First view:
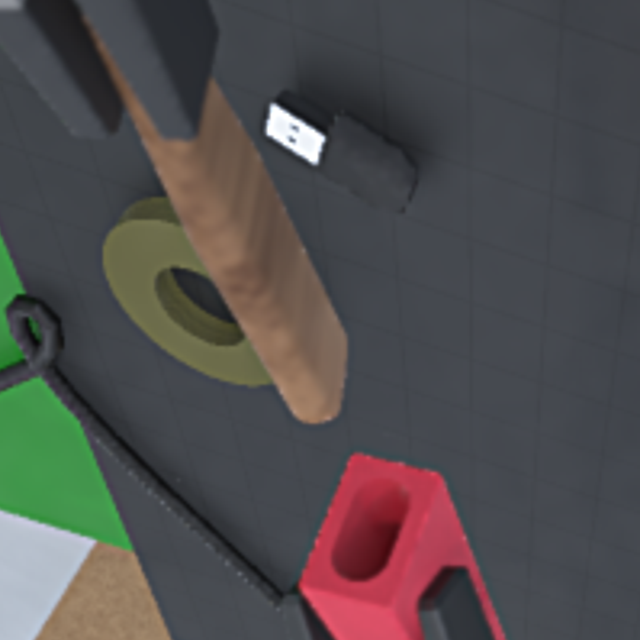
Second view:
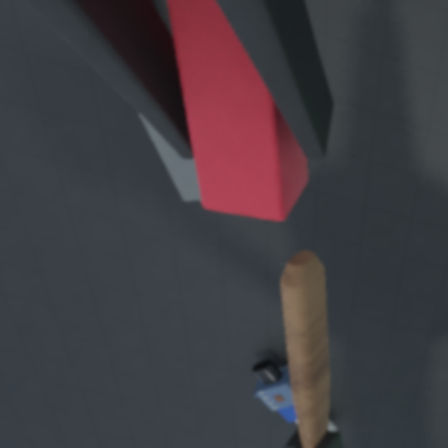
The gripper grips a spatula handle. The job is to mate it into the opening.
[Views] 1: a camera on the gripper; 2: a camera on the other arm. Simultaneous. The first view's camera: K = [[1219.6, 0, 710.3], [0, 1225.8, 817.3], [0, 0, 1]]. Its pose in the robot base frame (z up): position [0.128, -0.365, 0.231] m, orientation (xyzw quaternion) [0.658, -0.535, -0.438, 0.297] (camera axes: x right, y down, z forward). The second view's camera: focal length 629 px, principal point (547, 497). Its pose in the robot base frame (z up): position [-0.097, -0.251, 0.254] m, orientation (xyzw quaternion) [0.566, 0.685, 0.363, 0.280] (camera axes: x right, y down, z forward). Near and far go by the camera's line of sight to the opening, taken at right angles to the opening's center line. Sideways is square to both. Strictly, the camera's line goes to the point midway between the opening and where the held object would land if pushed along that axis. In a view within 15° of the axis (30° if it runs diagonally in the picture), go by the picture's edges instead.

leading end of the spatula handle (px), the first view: (329, 390)
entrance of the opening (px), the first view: (370, 529)
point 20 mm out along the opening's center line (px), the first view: (330, 453)
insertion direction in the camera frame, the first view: [0.00, 0.28, 0.96]
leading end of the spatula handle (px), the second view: (301, 258)
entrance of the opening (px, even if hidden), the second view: (259, 193)
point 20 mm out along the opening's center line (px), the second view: (269, 285)
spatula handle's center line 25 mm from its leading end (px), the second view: (308, 351)
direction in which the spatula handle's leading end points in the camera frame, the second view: [0.18, -0.73, -0.66]
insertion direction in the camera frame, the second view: [0.19, -0.71, -0.68]
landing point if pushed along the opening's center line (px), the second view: (296, 180)
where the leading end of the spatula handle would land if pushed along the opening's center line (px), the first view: (363, 461)
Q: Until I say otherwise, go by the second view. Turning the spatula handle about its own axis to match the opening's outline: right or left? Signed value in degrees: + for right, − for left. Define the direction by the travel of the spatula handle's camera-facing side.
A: 12
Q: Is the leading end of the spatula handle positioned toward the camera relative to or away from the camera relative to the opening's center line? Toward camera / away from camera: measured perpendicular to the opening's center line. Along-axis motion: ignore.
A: away
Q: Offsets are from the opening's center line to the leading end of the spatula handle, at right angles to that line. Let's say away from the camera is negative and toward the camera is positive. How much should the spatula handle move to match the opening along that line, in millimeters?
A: +9.0 mm
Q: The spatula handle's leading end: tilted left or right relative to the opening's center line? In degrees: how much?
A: 0 degrees
